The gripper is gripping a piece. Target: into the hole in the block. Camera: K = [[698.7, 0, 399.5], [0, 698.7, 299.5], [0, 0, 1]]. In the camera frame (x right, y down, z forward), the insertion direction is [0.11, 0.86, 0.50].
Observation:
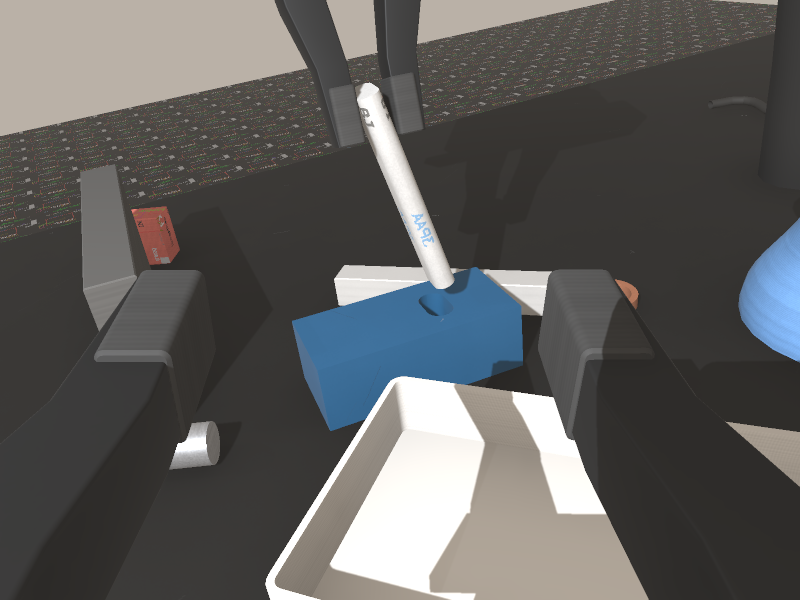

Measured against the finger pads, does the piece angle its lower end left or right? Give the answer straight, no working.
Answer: right
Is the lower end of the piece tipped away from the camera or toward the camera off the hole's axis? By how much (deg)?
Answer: away, 5°
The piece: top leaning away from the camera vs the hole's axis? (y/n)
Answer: no
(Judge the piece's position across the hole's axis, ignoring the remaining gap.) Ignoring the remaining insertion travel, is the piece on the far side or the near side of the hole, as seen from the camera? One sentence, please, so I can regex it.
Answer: It is on the far side.
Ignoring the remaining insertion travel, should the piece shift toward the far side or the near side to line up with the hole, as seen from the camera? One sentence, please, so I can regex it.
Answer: It should shift toward the near side.
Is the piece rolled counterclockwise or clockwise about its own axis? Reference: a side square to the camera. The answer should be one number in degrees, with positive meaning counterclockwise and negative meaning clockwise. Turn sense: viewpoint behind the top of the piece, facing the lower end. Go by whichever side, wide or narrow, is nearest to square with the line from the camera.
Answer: +11
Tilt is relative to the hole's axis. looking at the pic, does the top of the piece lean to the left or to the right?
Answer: left
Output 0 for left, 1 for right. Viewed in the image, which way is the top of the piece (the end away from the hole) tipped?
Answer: 0
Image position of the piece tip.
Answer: (440, 277)
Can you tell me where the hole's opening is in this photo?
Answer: (435, 304)
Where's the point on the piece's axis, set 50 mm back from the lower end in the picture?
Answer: (400, 180)
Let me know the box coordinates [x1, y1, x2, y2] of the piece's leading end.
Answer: [426, 267, 454, 289]
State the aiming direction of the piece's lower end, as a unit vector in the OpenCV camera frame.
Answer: [0.35, 0.76, 0.55]
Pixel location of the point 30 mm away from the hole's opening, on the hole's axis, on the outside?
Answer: (429, 243)
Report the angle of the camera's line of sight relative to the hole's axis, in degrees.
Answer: 59°
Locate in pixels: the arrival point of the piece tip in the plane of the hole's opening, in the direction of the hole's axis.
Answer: (442, 299)
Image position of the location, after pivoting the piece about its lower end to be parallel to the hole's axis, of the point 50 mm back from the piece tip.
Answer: (429, 169)
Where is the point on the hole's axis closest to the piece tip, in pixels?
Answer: (433, 282)
